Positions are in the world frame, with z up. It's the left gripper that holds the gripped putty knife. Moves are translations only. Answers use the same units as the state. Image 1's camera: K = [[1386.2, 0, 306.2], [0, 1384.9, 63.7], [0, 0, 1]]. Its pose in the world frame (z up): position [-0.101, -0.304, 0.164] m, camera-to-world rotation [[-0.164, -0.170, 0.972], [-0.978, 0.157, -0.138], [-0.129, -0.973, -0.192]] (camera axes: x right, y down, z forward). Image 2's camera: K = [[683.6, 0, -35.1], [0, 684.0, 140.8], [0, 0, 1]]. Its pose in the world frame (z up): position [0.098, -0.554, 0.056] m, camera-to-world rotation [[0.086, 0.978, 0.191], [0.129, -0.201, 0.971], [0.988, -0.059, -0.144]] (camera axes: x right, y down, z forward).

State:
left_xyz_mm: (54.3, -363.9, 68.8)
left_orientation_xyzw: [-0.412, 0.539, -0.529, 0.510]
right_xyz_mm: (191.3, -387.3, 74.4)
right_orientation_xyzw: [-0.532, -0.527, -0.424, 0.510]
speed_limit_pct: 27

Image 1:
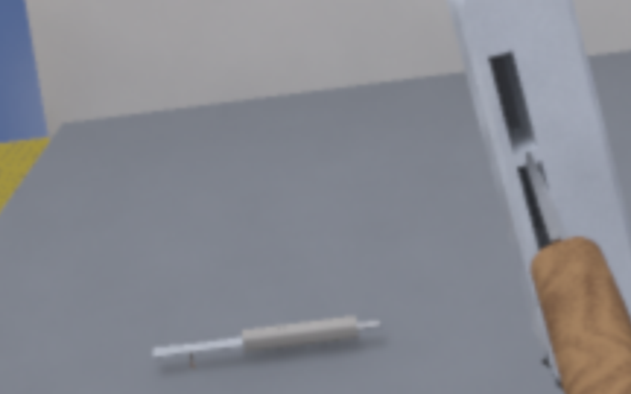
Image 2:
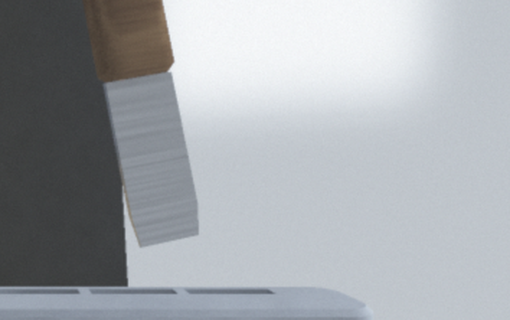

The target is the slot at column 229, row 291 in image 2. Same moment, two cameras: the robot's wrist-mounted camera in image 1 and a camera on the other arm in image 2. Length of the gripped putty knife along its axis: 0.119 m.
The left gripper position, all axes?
(54.3, -363.9, 68.8)
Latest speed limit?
27%
